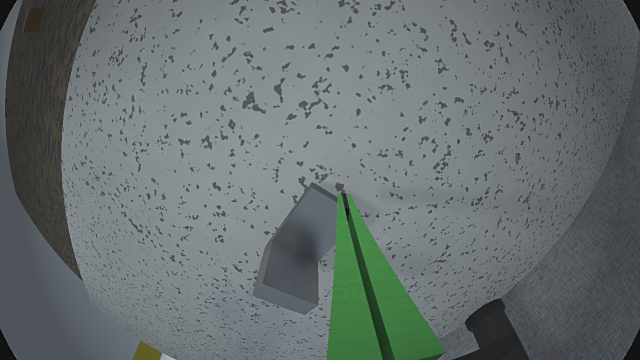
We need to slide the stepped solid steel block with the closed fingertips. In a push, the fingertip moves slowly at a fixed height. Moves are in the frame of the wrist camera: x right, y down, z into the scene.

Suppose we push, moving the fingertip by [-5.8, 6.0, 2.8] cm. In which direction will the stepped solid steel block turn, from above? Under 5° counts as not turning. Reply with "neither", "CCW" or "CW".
CCW

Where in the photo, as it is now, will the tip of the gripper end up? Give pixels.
[273, 263]
